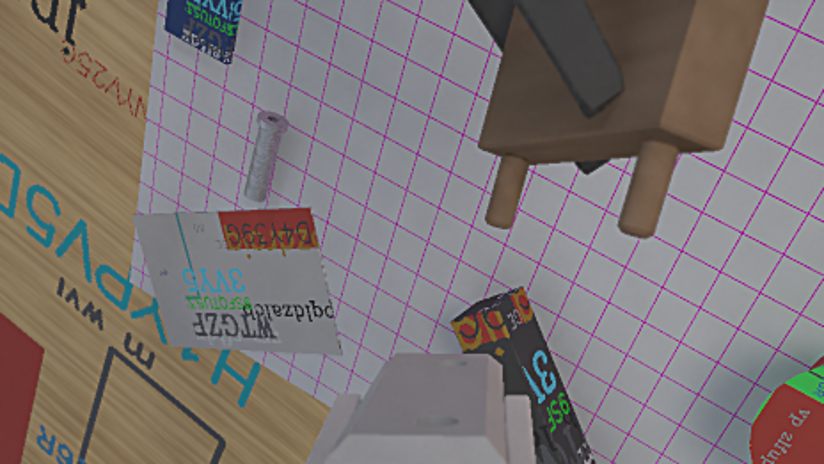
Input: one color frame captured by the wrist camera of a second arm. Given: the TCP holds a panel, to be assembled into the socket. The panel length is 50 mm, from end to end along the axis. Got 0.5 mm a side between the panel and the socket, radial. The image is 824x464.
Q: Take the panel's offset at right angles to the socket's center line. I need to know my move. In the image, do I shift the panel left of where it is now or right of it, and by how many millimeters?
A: Left of it, 15.3 mm
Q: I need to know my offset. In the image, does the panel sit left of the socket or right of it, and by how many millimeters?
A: Right of it, 15.3 mm
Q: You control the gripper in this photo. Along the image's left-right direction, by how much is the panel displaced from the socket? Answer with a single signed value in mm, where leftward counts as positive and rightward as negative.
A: -15.3 mm
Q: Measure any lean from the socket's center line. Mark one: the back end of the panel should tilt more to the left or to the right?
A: left
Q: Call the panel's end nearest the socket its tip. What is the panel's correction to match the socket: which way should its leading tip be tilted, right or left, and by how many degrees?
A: Right, 15 degrees
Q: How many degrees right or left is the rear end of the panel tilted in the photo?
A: 15° right.
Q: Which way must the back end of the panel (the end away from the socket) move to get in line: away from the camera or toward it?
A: Toward it
